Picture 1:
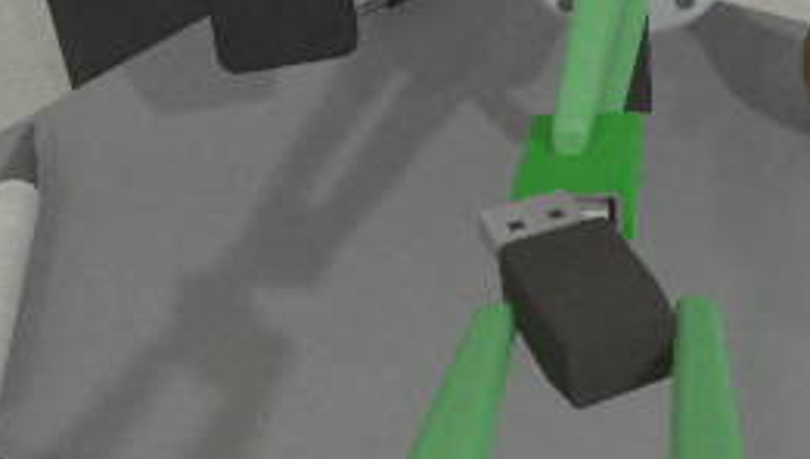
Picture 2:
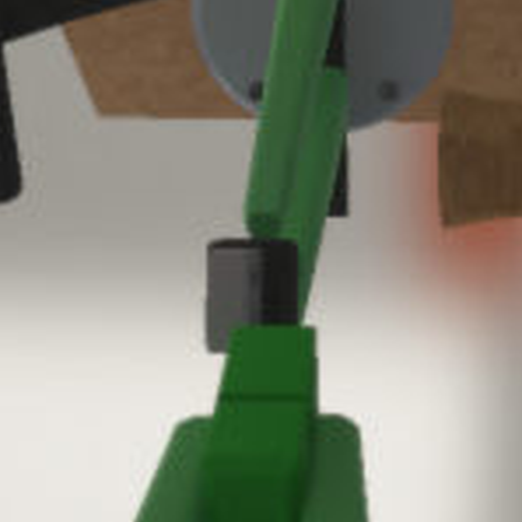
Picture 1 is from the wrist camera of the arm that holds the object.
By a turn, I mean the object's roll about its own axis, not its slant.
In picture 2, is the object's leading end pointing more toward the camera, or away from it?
toward
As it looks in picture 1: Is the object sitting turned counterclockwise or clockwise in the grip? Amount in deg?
clockwise, 0.6°
